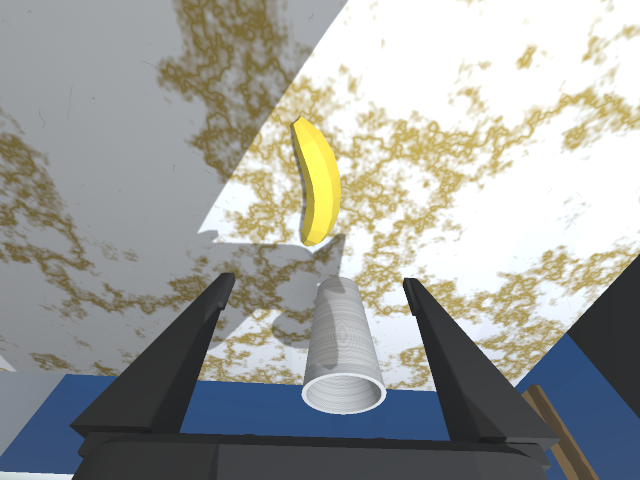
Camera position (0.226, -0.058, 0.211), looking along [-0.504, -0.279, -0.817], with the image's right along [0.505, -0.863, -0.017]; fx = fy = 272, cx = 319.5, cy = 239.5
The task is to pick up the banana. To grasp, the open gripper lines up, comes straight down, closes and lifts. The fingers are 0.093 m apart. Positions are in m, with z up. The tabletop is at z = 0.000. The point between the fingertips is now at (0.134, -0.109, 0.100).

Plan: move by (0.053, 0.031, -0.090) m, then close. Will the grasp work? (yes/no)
no
